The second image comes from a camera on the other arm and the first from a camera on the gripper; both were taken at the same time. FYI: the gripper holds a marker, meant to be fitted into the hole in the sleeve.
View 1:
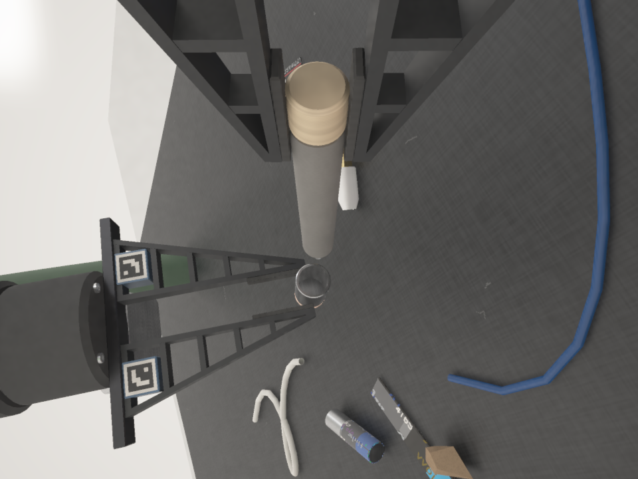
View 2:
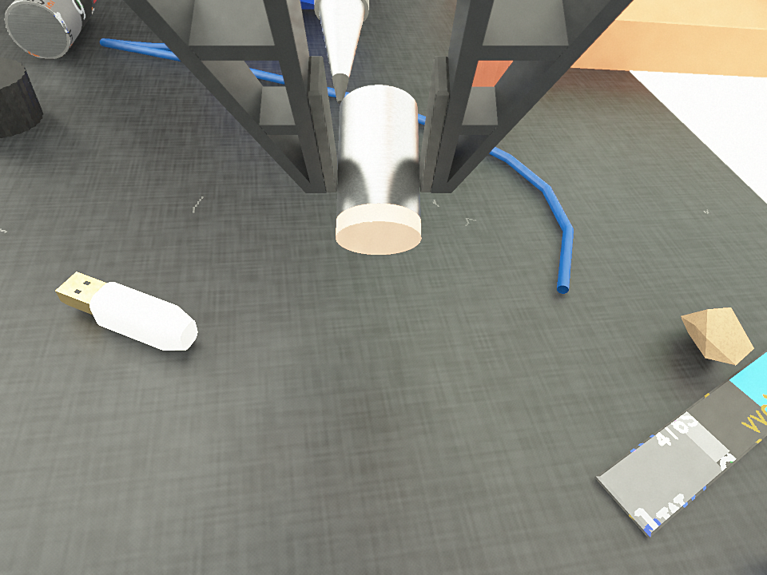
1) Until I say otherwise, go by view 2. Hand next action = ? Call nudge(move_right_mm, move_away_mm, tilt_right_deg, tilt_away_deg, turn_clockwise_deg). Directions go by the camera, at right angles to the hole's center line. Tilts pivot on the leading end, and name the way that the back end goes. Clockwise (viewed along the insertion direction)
nudge(9.0, -4.4, 0, 4, 0)
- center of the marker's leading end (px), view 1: (318, 258)
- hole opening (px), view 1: (313, 280)
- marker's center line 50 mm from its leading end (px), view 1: (317, 225)
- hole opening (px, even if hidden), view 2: (378, 109)
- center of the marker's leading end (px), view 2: (340, 102)
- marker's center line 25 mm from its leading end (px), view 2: (341, 14)
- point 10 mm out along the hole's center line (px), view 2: (378, 73)
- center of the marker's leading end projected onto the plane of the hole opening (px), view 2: (339, 120)
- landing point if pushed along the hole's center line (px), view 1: (317, 261)
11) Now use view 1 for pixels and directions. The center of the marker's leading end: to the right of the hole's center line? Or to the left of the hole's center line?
right
